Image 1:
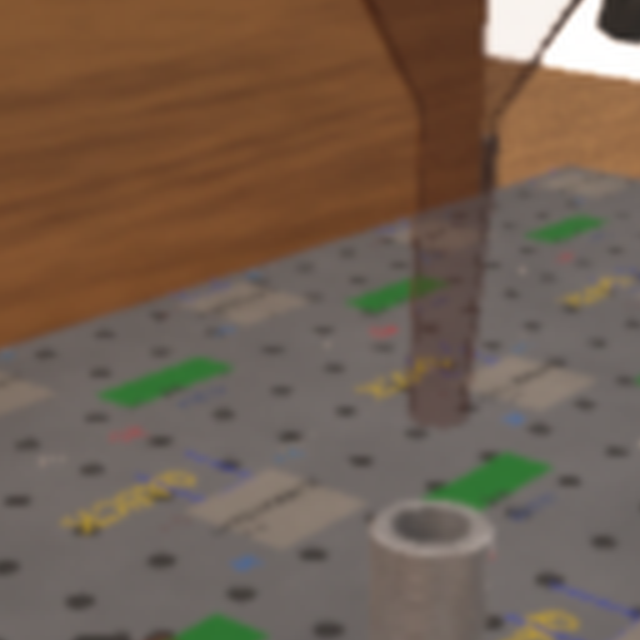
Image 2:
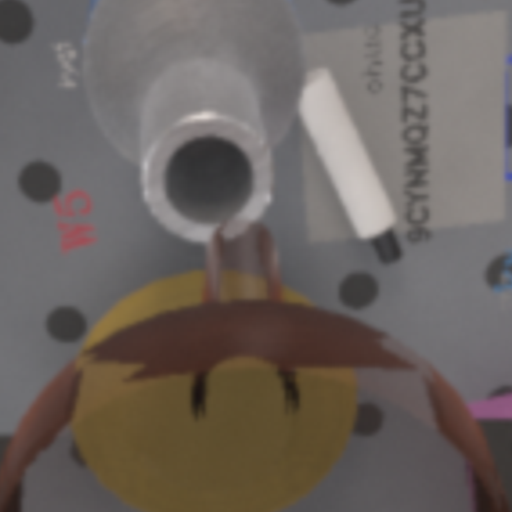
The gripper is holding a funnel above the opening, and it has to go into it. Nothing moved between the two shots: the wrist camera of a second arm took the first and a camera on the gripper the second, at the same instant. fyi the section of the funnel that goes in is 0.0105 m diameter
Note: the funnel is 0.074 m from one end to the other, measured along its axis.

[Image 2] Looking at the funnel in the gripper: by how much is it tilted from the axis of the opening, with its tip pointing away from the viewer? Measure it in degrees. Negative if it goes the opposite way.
+1
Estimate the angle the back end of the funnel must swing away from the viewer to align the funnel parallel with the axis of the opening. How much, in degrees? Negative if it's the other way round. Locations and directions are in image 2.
+1
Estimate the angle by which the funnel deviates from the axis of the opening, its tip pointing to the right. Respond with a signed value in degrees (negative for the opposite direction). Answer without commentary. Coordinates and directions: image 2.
+3
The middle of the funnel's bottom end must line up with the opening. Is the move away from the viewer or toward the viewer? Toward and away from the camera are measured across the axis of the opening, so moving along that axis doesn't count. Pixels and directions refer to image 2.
toward
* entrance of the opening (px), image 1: (431, 525)
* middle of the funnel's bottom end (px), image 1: (437, 415)
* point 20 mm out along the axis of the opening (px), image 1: (437, 389)
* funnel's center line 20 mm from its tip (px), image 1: (447, 273)
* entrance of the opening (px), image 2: (209, 181)
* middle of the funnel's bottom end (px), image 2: (241, 250)
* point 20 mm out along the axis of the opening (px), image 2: (215, 236)
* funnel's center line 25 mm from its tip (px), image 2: (243, 334)
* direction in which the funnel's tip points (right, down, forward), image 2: [0.00, -0.52, 0.86]
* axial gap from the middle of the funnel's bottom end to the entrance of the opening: 14.2 mm
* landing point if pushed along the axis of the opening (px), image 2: (235, 210)
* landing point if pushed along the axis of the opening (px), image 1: (433, 508)
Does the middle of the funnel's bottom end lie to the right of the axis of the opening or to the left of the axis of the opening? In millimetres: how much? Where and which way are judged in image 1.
0.1 mm right
